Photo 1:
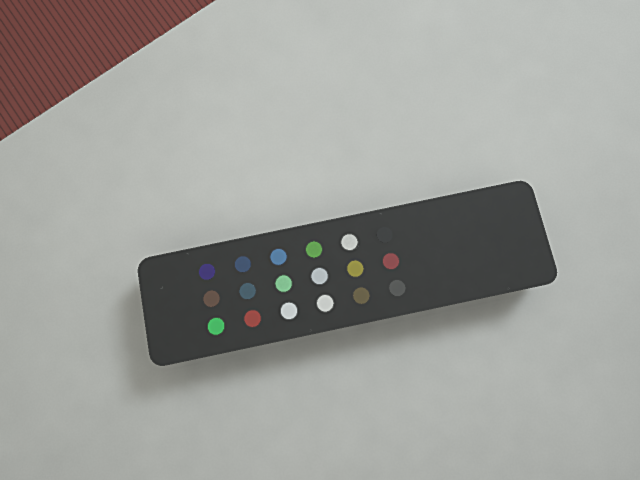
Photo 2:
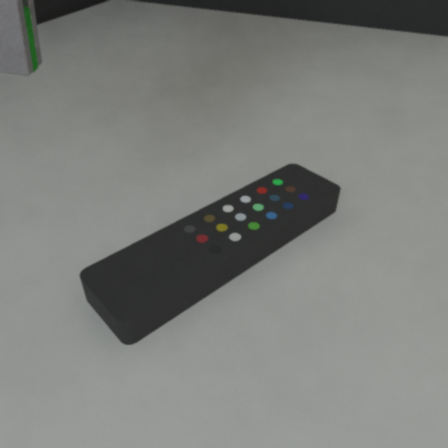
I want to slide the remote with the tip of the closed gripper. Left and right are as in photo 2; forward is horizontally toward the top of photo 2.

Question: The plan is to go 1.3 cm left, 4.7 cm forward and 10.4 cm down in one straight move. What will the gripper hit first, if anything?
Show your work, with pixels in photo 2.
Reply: Path of the gripper's tip: (12, 67) to (73, 215)
Height above the table: 13.4 cm to 3.0 cm
Nothing is in the way.
Answer: Nothing
